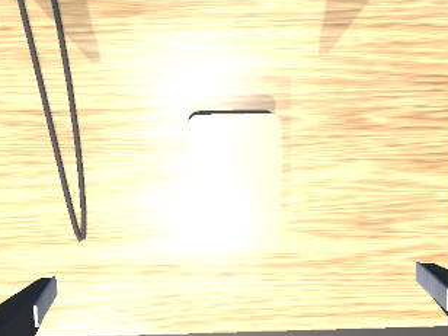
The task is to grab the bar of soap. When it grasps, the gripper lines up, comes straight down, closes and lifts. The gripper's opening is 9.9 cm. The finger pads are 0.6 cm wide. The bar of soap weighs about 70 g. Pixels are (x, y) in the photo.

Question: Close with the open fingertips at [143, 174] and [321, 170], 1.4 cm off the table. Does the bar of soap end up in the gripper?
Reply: Yes.
